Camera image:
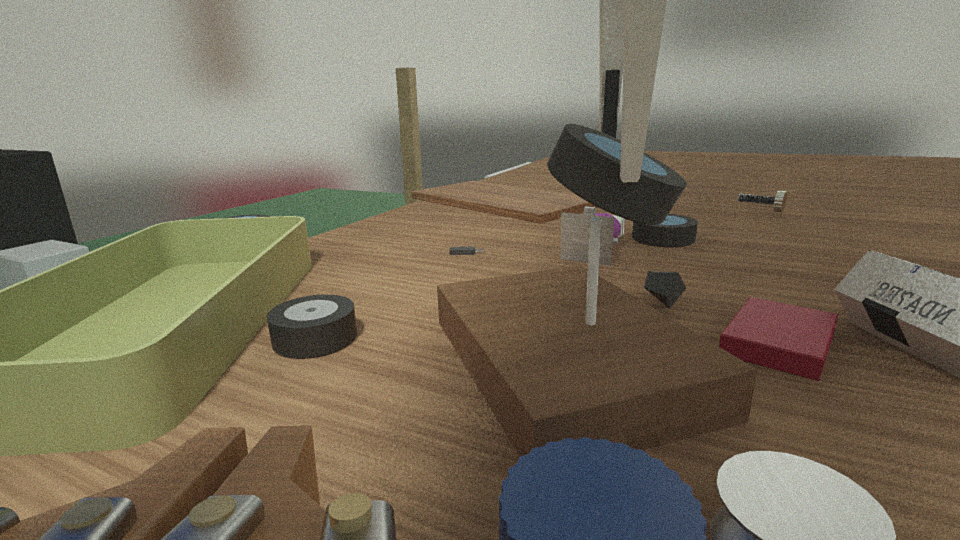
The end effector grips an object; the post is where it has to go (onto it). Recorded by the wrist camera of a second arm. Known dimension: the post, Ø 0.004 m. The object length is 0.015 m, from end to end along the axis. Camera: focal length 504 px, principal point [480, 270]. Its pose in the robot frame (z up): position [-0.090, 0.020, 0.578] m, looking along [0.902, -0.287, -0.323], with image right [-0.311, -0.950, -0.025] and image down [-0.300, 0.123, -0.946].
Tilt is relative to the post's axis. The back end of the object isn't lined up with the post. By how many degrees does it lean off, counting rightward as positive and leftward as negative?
+25°
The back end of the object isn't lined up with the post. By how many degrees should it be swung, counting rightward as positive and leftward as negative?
-25°
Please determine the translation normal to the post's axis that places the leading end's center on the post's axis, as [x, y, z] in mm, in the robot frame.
[0.9, 2.4, 0.0]
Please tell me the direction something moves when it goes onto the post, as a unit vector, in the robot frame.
[0.00, 0.00, -1.00]
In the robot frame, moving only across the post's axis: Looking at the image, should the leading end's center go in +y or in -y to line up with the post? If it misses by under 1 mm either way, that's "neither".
+y
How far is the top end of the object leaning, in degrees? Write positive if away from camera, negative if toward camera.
-5°
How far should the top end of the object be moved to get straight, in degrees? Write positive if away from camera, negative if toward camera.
+5°
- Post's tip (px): [595, 218]
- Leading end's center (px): [604, 191]
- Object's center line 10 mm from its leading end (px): [618, 166]
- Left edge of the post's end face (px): [590, 218]
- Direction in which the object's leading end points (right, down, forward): [-0.37, 0.81, 0.46]
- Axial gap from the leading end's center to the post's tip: 10 mm
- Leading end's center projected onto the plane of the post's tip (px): [602, 218]
